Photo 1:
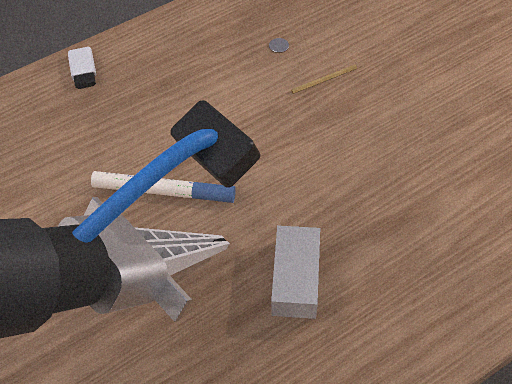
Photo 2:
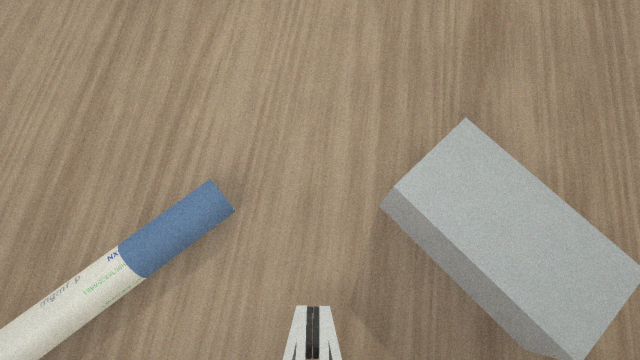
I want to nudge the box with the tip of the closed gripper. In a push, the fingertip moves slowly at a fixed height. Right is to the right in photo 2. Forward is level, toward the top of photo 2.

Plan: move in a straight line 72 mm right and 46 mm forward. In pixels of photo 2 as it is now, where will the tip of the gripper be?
[496, 187]

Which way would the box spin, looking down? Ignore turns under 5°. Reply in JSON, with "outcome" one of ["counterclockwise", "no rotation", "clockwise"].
{"outcome": "clockwise"}
